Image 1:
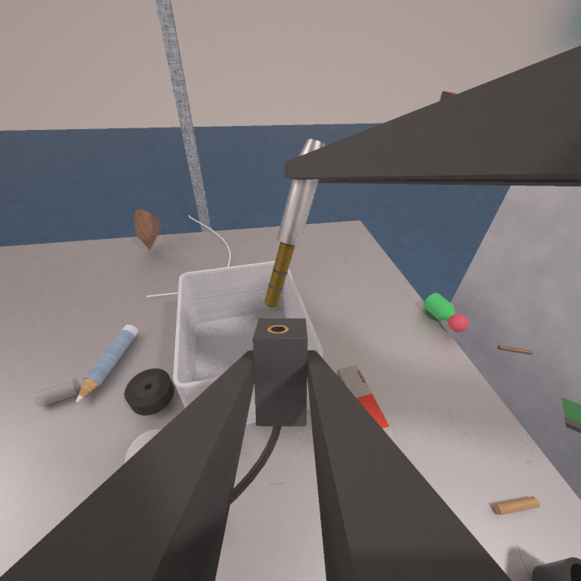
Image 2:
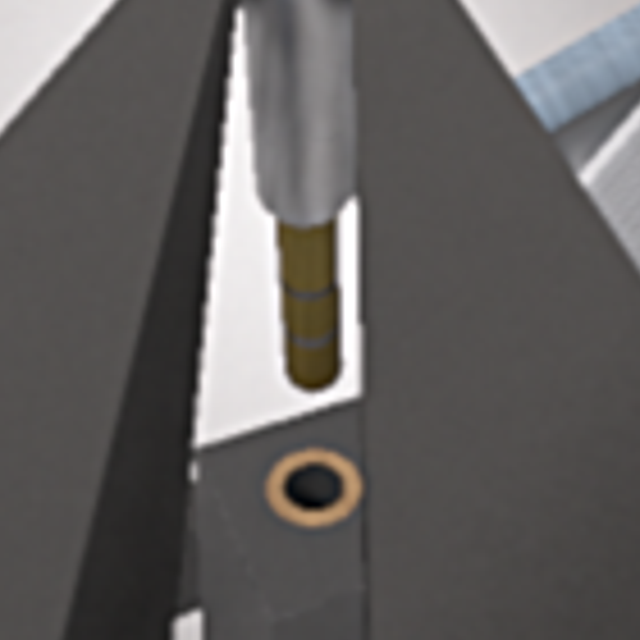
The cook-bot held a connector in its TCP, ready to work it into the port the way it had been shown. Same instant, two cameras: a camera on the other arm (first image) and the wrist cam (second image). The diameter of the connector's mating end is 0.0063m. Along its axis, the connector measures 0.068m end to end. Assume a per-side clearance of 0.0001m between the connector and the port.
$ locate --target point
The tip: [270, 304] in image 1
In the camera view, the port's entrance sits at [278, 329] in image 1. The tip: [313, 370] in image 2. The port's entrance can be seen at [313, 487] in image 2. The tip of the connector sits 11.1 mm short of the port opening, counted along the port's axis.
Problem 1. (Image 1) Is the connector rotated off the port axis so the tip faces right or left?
Left

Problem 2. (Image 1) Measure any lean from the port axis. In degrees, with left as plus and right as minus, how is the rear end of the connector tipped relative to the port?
-15.2°

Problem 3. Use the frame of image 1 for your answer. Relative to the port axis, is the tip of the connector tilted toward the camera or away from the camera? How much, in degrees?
Away, 8.5°

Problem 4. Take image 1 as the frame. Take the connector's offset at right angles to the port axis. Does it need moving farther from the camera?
No.

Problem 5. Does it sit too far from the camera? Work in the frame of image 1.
Yes.
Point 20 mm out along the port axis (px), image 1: [277, 286]
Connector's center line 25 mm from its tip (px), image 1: [285, 252]
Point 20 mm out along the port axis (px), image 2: [310, 320]
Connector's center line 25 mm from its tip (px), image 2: [306, 215]
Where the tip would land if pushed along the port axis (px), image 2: [315, 460]
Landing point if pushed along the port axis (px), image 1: [271, 327]
